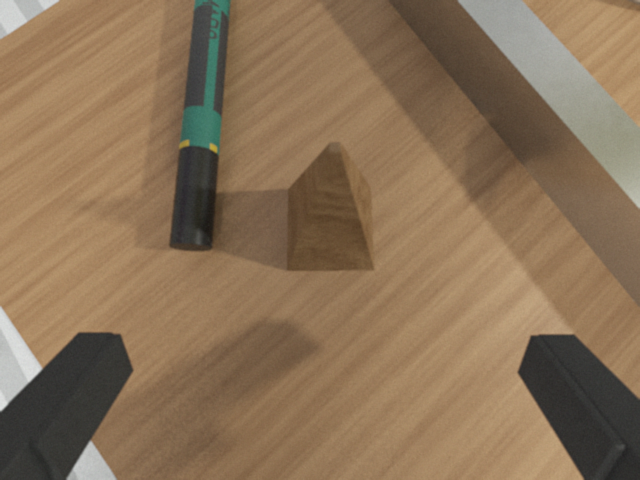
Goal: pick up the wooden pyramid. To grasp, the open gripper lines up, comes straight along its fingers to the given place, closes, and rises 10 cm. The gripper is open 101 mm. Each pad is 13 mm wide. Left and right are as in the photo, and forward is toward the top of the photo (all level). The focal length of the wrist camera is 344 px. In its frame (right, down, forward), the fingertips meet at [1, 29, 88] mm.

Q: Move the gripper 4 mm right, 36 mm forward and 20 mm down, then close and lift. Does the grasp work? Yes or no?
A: Yes

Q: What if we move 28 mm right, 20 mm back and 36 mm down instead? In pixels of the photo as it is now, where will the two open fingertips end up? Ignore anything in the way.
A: [258, 403] and [553, 405]

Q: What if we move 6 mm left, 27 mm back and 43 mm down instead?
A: [168, 417] and [447, 419]

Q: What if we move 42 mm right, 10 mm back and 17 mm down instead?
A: [294, 380] and [637, 382]
